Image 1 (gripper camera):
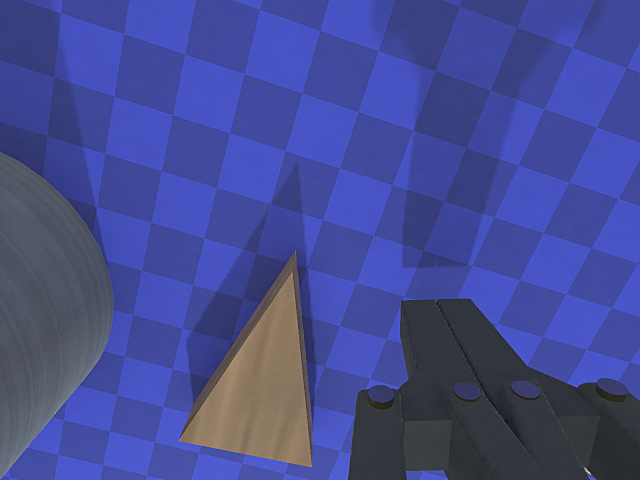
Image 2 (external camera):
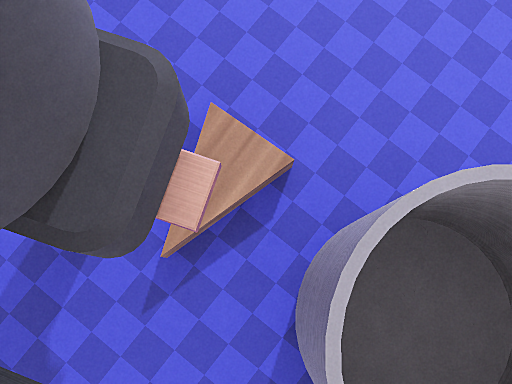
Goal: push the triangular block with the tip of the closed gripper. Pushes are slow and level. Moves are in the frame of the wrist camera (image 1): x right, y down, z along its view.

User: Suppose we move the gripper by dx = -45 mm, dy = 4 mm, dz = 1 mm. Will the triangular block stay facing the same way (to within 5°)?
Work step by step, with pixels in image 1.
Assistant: The push goes from [434, 318] to [267, 332].
In image 1, it goes mostly left.
The center of mass is at [263, 381]. Projected to the push's height, it's at [262, 388].
The push's line passes above the center of mass.
Pushing left, above the center of mass, turns it counterclockwise.
Answer: No
